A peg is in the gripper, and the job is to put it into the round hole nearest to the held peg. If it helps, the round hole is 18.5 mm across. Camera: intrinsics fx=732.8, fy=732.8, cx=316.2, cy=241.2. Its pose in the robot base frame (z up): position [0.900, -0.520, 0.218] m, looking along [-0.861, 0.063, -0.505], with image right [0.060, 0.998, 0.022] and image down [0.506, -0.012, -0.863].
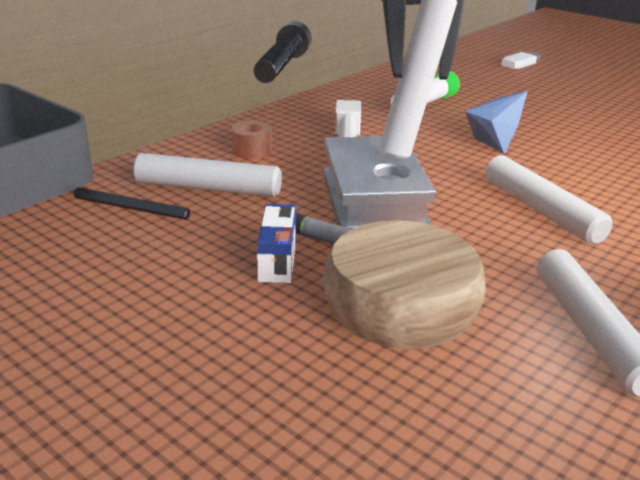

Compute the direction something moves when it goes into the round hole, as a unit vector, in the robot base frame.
[0.00, 0.00, -1.00]
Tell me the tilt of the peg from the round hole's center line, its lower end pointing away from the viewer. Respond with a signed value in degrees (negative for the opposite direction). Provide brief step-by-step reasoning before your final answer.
If it were straight, the peg would be seen about 67° from end-on
It's seen about 79° from end-on
Its tail end leans 79 - 67 = 12° away from the viewer, so its lower end points toward the viewer
Answer: -12
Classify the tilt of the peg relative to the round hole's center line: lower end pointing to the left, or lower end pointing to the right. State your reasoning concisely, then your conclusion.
Lower end at (393, 154)
50 mm back along its center line: (419, 67)
If it were straight, that would be at (400, 68)
The difference has a component of 18.7 px to the right
At about 1.86 px/mm, that's 18.7 / 1.86 = 10.1 mm
Its tail end leans asin(10.1 / 50) = 12° that way, so its lower end points to the left
Answer: Left
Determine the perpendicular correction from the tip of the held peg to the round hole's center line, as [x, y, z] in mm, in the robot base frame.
[10.8, -2.3, 0.0]
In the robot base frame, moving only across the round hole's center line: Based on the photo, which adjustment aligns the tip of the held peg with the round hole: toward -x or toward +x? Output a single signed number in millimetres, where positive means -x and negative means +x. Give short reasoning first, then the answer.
Move to the right ≈ -0.3 mm, along [0.18, 0.98, 0.00]
Move away from the viewer ≈ -11.0 mm, along [-0.98, 0.18, 0.00]
x: -0.3 × 0.18 + -11.0 × -0.98 = 10.7 mm
Answer: -10.7
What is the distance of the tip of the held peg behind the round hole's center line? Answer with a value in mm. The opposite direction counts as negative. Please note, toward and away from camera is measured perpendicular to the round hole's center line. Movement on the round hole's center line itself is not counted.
11.0
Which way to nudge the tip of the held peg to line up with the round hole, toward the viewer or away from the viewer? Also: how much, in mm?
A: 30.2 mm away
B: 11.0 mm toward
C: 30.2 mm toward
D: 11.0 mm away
B
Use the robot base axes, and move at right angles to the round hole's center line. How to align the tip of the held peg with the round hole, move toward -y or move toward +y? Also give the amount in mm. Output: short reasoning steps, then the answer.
Move to the right ≈ -0.3 mm, along [0.18, 0.98, 0.00]
Move away from the viewer ≈ -11.0 mm, along [-0.98, 0.18, 0.00]
y: -0.3 × 0.98 + -11.0 × 0.18 = -2.3 mm
Answer: 2.3 mm -y
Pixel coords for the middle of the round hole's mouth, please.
(391, 171)
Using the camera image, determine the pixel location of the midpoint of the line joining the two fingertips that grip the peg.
(420, 77)
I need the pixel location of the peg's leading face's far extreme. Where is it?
(393, 151)
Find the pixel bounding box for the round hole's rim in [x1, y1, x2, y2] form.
[375, 164, 408, 178]
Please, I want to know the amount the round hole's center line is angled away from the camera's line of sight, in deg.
65
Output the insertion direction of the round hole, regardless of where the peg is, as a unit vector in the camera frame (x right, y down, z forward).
[-0.02, 0.86, 0.51]
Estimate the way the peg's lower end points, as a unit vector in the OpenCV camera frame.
[-0.24, 0.91, 0.34]
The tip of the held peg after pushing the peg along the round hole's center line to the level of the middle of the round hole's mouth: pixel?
(393, 163)
